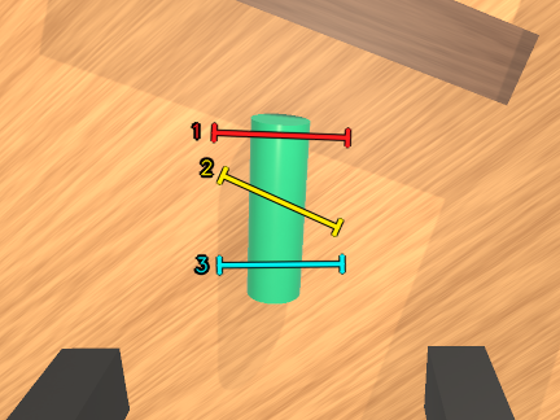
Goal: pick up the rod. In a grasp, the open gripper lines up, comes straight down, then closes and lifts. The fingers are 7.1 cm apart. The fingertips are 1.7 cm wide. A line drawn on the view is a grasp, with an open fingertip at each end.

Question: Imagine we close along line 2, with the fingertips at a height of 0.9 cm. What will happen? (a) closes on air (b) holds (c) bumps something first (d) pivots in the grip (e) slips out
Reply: b
